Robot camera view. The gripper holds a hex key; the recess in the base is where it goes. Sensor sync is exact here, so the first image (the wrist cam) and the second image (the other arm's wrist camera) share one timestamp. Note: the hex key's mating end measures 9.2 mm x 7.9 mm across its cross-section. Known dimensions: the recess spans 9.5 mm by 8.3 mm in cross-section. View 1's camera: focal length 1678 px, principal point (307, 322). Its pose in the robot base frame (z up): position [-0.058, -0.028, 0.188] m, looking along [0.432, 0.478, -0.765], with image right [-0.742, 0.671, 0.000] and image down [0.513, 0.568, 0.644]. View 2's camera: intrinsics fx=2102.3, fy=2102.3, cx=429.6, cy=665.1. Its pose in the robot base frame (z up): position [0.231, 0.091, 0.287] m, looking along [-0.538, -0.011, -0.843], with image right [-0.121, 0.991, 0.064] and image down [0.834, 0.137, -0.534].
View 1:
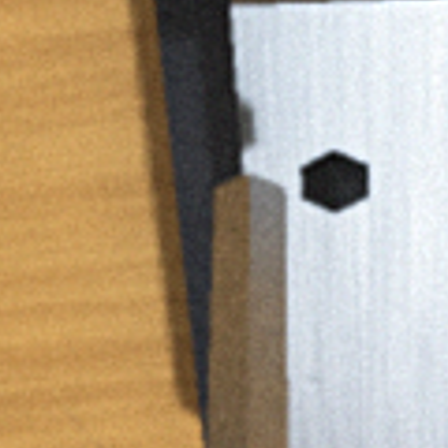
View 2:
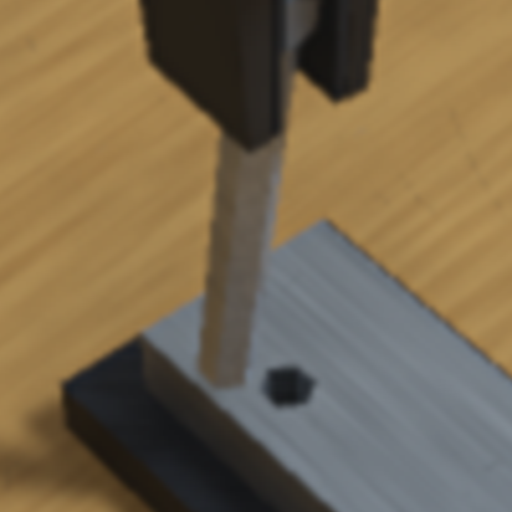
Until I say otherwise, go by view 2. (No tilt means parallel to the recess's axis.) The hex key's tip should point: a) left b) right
b
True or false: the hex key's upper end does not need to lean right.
true
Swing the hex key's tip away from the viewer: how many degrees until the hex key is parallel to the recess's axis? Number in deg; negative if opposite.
-5
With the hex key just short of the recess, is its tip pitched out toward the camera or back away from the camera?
Back away from the camera
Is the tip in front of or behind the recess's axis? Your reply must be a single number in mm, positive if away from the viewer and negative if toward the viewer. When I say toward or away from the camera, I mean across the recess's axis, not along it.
-3
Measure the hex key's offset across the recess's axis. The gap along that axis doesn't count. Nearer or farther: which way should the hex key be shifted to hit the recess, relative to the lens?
Farther
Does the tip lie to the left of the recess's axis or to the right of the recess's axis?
left
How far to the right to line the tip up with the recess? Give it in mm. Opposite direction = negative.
10
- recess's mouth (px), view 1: (335, 182)
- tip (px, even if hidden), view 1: (251, 199)
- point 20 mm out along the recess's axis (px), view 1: (337, 289)
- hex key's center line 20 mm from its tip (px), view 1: (249, 329)
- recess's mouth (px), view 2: (287, 386)
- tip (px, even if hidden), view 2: (226, 368)
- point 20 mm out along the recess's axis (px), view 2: (288, 301)
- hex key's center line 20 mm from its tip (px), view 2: (235, 289)
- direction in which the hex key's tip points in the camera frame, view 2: [-0.15, 0.46, 0.87]
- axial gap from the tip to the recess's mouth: 8 mm
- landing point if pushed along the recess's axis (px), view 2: (227, 402)
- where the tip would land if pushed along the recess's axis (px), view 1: (253, 158)
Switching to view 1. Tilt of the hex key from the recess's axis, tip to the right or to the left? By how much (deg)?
1 degree left
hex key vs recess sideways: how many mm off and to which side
10 mm, left
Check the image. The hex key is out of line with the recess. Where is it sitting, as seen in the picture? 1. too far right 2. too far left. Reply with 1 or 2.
2
